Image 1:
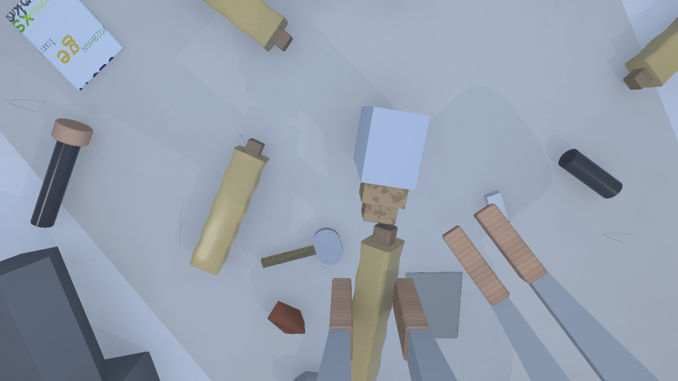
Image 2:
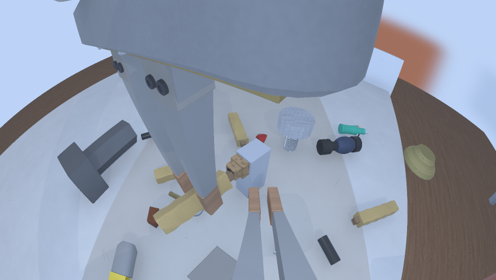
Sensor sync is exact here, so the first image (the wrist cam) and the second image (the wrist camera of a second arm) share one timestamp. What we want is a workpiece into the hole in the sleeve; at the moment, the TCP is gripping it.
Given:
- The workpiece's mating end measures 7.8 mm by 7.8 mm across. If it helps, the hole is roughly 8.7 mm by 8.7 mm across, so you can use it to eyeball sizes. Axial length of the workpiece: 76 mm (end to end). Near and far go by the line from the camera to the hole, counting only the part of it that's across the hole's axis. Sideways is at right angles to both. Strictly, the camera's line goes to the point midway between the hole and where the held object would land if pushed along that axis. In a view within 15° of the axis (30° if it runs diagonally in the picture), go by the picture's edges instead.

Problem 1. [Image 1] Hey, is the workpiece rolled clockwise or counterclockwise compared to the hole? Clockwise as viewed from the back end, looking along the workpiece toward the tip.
Counterclockwise
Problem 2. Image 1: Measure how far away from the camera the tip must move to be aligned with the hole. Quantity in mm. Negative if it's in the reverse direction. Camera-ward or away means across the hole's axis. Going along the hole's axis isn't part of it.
1.9
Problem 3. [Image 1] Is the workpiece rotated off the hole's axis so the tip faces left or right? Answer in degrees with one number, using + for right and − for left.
-1
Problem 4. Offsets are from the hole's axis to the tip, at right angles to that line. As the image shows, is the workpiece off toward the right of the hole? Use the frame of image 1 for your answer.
Yes
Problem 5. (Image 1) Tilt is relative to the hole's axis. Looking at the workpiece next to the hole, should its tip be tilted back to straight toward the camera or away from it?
Its tip should be tilted back away from the camera.
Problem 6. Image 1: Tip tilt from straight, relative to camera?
2° toward the camera.
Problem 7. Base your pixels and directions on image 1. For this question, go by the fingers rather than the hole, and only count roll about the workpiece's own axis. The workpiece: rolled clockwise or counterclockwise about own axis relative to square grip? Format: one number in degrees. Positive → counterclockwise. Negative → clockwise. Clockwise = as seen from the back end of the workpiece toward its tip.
31
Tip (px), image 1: [386, 226]
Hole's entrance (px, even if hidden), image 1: [377, 218]
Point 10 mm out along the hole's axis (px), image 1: [372, 241]
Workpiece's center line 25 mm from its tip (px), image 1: [376, 281]
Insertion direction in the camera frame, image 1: [0.16, -0.96, -0.22]
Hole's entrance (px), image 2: [230, 172]
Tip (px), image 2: [231, 174]
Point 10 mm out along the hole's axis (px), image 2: [221, 178]
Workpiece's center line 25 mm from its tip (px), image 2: [209, 190]
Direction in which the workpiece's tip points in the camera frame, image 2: [0.71, -0.47, 0.53]
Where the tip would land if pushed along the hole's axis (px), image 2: [232, 173]
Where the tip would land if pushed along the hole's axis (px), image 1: [387, 221]
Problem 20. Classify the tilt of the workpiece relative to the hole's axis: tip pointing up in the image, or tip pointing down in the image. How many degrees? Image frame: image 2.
2° up
